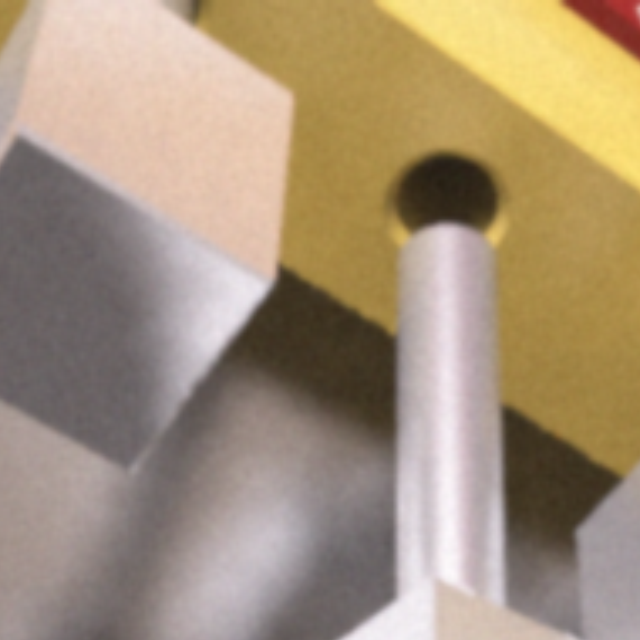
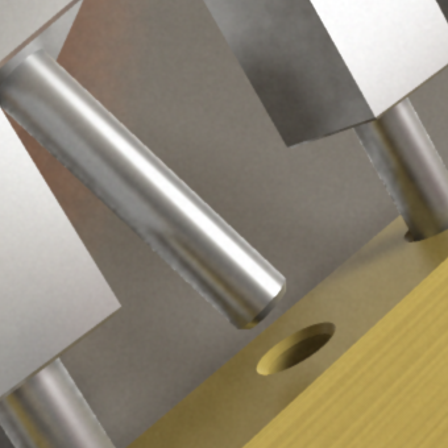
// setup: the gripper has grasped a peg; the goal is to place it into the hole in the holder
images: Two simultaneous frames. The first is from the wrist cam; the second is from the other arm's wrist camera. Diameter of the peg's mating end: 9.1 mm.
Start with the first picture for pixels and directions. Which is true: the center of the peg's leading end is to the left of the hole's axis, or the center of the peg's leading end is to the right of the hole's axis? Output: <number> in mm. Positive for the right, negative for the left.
0.0
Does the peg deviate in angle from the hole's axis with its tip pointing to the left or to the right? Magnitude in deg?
0°
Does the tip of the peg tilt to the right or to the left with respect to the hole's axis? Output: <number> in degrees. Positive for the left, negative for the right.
0
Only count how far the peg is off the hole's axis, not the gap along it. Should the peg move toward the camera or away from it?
toward
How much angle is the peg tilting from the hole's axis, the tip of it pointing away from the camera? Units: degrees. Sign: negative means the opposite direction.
-17
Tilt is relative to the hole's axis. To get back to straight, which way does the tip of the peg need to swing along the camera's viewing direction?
Away from the camera
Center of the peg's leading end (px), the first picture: (447,251)
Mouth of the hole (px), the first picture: (447,208)
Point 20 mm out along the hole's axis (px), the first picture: (447,327)
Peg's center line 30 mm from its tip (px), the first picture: (450,523)
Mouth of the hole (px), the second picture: (295,347)
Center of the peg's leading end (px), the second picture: (267,309)
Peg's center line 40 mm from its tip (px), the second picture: (43,98)
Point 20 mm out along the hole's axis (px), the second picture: (219,218)
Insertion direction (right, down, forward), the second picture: [0.50, 0.86, 0.14]
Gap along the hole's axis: 6.4 mm
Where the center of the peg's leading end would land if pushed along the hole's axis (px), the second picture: (291,349)
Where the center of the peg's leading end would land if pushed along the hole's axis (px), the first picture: (447,215)
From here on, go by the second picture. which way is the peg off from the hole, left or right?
left
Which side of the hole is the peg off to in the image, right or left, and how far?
Left, 0.7 mm
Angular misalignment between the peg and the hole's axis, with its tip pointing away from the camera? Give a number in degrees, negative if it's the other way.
-7
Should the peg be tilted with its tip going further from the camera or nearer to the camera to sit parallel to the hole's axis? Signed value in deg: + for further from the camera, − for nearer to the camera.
7
